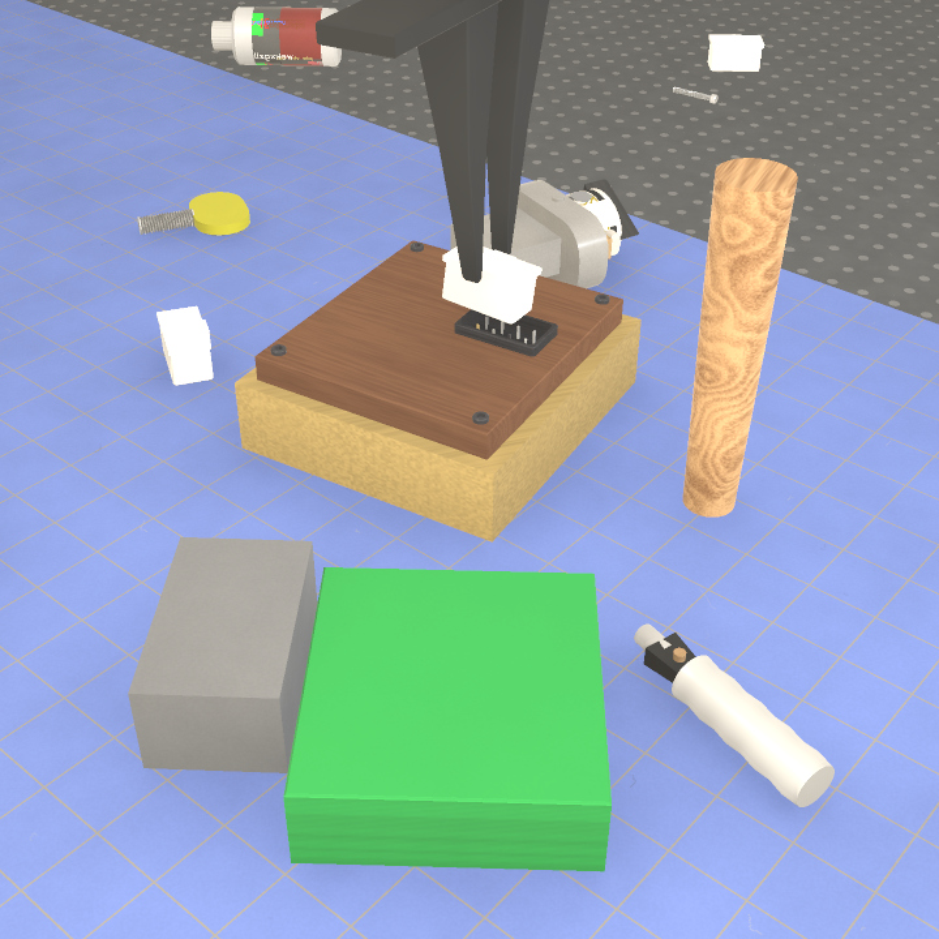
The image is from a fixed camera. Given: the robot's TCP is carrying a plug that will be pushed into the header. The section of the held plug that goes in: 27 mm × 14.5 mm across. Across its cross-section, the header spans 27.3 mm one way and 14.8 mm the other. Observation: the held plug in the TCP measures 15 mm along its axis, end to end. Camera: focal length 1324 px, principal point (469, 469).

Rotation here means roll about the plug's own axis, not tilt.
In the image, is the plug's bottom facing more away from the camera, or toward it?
Away
